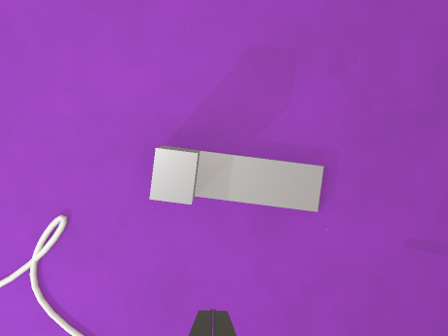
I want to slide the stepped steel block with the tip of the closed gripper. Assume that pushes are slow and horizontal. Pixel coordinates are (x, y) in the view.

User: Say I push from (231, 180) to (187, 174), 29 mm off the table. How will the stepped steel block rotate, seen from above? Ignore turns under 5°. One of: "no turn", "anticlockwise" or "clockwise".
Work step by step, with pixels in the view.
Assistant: In the view, it goes mostly left.
The center of mass is at (208, 176).
The push's line passes through the center of mass.
Pushing left, through the center of mass, slides it with almost no turn.
Answer: no turn
